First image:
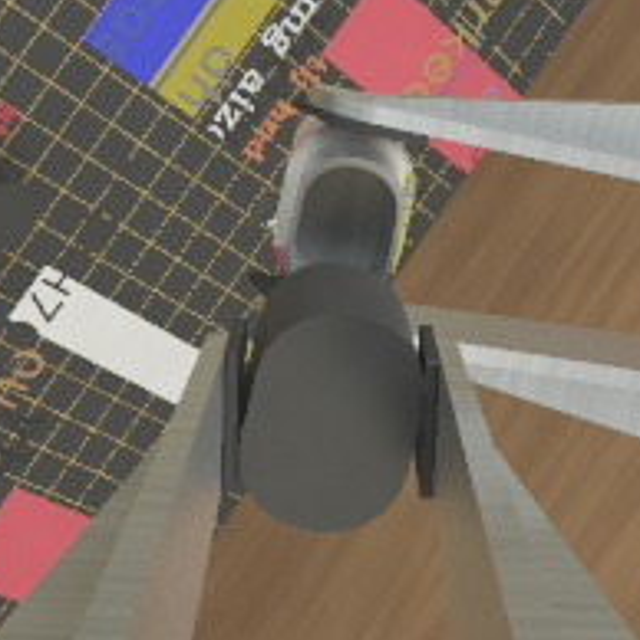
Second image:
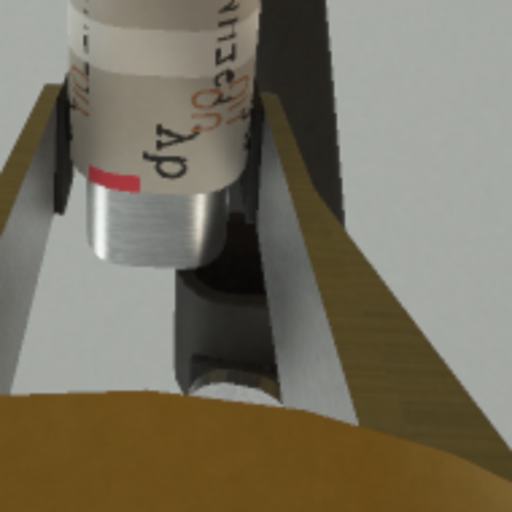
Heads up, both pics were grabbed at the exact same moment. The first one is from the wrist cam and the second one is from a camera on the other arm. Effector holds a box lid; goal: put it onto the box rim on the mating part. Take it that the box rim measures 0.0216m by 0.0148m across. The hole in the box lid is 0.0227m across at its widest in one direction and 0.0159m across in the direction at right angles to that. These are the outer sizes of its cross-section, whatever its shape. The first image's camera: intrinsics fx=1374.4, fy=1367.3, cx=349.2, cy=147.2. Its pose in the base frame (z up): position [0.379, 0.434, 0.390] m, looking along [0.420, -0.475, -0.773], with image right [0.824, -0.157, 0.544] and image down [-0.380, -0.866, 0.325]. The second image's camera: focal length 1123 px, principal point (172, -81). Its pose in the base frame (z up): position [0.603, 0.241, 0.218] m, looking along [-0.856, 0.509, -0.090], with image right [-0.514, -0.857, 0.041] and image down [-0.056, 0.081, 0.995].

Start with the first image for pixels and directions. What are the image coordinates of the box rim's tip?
(344, 234)
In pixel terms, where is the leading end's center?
(326, 358)
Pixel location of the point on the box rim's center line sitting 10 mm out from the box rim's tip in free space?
(344, 250)
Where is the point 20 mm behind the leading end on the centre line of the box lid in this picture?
(331, 412)
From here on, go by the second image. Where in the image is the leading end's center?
(262, 256)
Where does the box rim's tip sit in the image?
(156, 230)
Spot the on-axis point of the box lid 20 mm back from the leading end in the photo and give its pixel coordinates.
(257, 348)
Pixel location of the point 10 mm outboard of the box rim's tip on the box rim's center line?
(154, 276)
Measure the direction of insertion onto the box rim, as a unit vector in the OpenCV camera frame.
[0.03, -0.87, -0.50]
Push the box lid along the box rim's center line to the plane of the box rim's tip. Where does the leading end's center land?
(263, 243)
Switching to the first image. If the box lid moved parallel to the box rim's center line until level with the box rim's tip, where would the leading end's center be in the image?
(326, 352)
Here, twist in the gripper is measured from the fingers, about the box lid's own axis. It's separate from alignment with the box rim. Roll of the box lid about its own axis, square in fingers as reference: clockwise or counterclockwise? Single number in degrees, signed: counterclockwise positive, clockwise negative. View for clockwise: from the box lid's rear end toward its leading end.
-10.7
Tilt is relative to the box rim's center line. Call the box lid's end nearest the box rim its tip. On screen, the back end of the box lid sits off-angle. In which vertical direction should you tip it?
Up
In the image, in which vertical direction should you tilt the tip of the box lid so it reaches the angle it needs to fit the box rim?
Down
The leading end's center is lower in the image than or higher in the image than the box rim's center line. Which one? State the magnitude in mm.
lower, 16 mm
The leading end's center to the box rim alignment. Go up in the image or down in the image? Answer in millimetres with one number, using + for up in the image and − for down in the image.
16
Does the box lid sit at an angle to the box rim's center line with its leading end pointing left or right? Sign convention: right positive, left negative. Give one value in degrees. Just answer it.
-2.0
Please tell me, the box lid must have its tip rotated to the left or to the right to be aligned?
To the right.
